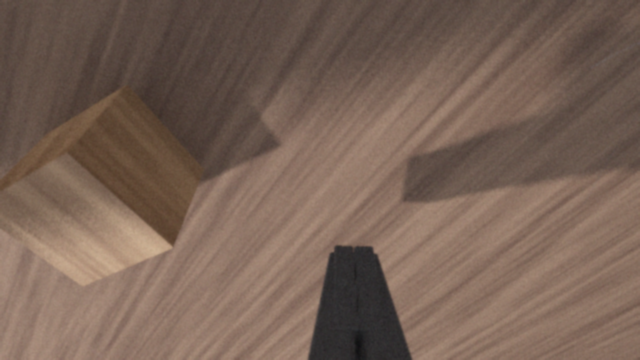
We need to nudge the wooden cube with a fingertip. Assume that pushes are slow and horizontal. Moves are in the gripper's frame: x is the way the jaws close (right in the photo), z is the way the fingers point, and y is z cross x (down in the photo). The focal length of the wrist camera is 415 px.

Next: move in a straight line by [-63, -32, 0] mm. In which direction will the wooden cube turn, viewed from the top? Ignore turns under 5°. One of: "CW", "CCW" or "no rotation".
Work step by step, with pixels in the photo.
The push goes from [351, 267] to [95, 170].
In the photo, it goes mostly left.
The center of mass is at [104, 186]. Projected to the push's height, it's at [83, 217].
The push's line passes above the center of mass.
Pushing left, above the center of mass, turns it counterclockwise.
Answer: CCW
